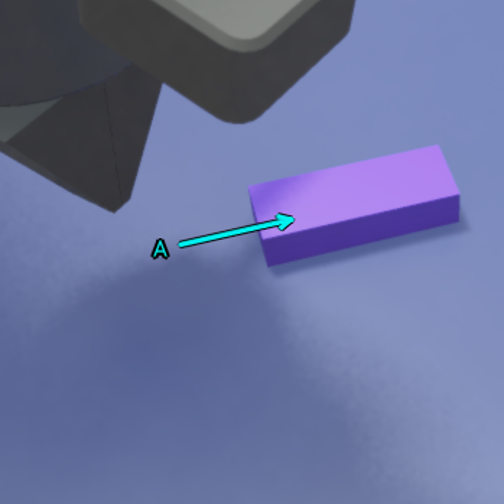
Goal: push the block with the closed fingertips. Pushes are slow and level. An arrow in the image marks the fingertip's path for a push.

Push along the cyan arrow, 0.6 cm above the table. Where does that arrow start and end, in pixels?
From (180, 244) to (291, 219)

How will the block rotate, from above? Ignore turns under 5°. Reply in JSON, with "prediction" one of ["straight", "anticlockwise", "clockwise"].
{"prediction": "straight"}
